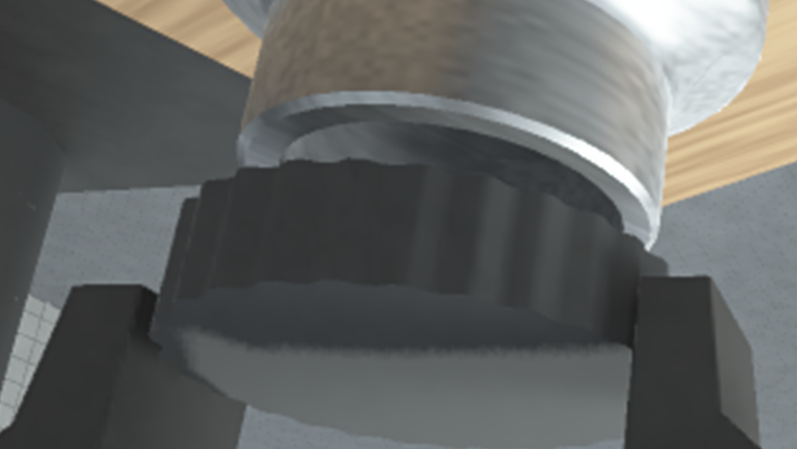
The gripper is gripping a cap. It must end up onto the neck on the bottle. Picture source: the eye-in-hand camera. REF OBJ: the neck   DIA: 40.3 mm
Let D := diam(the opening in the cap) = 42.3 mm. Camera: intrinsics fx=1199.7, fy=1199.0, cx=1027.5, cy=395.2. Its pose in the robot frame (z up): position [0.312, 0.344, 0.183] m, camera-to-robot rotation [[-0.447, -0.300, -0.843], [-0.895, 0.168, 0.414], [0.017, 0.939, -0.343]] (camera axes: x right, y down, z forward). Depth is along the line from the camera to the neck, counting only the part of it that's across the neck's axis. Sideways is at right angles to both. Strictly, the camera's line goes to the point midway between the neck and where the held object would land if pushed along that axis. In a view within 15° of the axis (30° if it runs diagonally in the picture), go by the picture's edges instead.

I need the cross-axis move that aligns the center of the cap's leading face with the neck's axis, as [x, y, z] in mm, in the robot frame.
[-0.4, 0.7, 0.0]
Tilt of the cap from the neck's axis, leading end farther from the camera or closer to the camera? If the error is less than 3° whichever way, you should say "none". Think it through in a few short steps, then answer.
Leading end at (449, 277)
10 mm back along its center line: (434, 367)
If it were straight, that would be at (434, 367)
The difference has a component of 0.0 px farther from the camera
At about 3.36 px/mm, that's 0.0 / 3.36 = 0.0 mm
Its rear end leans asin(0.0 / 10) = 0° that way
Answer: none
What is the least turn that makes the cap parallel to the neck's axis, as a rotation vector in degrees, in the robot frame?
[0, 0, 0]
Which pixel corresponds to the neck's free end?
(459, 208)
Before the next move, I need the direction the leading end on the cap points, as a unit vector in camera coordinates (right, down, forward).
[-0.02, -0.94, 0.34]
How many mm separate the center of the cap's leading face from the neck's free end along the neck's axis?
8.4 mm
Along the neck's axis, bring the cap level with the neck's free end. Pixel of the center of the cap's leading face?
(461, 204)
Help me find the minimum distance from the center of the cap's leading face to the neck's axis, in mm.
0.8
